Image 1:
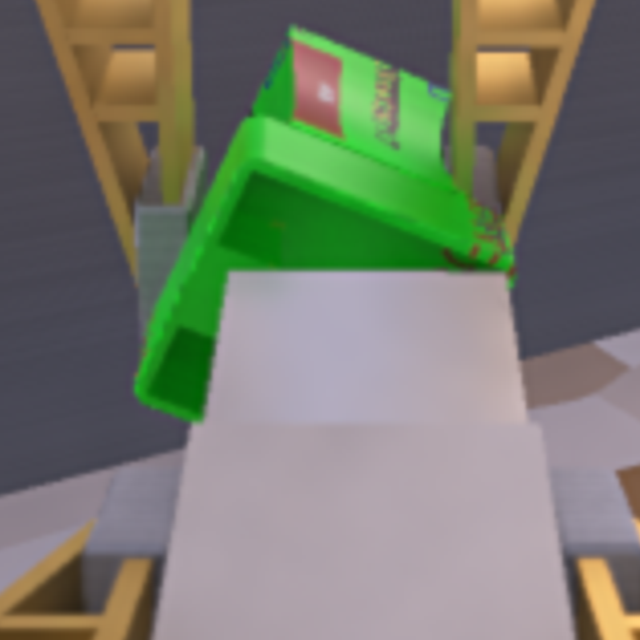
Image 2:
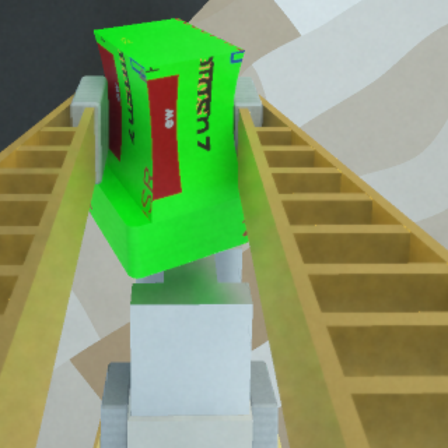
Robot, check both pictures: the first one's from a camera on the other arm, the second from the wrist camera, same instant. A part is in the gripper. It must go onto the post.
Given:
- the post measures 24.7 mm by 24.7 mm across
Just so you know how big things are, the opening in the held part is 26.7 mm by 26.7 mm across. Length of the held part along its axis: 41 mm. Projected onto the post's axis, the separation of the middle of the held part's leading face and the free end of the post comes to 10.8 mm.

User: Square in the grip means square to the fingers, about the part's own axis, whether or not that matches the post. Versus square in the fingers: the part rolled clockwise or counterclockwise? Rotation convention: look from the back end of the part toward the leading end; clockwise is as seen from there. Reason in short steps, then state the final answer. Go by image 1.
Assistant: Across its leading end, its midline runs from (184, 280) to (458, 384)
Square in the fingers, that would run from (173, 336) to (473, 330)
So it's rolled about 25° counterclockwise
Answer: Counterclockwise

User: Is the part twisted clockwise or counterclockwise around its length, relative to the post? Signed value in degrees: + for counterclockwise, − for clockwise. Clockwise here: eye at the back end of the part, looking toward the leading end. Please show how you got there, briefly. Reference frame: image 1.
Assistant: Across its leading end, its midline runs from (184, 280) to (458, 384)
Matched to the post, that would run from (173, 336) to (473, 330)
So it's rolled about 25° counterclockwise
Answer: 25
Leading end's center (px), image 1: (324, 333)
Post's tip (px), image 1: (367, 391)
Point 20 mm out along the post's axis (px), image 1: (368, 291)
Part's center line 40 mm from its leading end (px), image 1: (319, 170)
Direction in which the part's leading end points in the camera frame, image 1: [0.05, 0.40, -0.92]
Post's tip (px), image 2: (189, 265)
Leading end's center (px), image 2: (170, 221)
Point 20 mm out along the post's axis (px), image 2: (190, 182)
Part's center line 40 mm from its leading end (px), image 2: (164, 45)
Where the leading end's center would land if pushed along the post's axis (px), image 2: (170, 266)
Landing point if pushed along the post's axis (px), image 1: (321, 389)

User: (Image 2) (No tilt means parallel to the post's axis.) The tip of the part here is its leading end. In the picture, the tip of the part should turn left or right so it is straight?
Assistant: left
